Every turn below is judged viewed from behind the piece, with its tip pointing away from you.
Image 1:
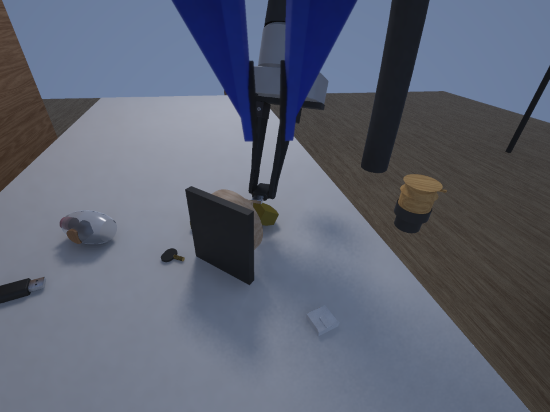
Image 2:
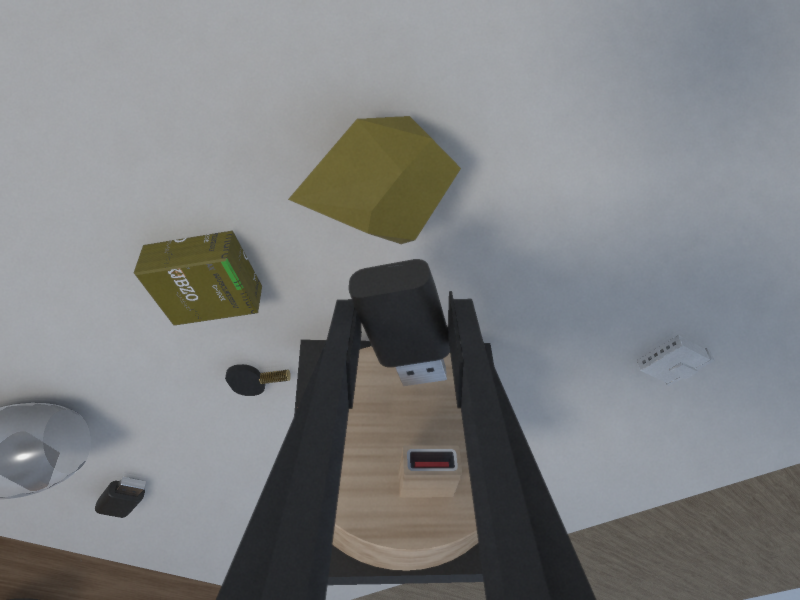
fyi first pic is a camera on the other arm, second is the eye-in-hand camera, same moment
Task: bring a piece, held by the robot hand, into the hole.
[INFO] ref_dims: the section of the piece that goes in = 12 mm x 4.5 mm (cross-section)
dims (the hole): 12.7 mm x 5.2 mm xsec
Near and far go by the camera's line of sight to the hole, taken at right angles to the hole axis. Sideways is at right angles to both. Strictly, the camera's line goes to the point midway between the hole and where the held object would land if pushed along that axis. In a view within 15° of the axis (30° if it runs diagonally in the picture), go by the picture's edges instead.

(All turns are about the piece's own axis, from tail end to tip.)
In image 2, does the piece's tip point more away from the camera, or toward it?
Away
